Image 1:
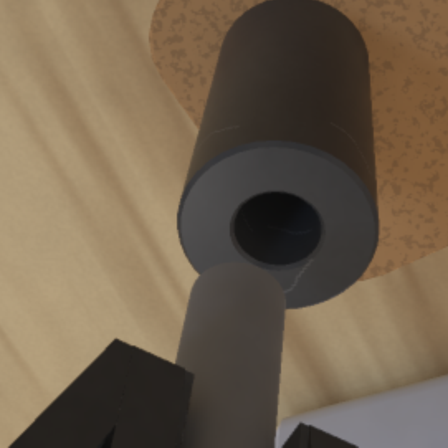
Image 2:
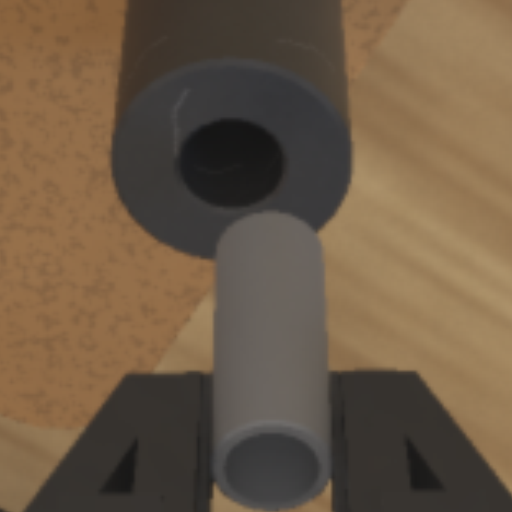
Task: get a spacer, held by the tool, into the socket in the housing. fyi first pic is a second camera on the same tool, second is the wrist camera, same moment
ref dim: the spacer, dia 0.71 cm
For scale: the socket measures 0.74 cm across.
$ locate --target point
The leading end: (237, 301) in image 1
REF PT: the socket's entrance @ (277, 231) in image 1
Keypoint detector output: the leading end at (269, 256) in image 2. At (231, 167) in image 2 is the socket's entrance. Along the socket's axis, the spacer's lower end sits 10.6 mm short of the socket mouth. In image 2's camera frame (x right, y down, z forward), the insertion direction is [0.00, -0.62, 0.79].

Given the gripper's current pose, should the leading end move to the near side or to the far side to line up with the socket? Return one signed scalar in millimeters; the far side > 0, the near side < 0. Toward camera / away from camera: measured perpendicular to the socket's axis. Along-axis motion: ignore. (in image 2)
0.0
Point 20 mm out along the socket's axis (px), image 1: (259, 413)
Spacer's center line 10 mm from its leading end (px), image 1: (222, 404)
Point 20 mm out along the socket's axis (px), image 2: (228, 346)
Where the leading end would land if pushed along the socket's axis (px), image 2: (268, 167)
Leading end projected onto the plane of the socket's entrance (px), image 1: (249, 218)
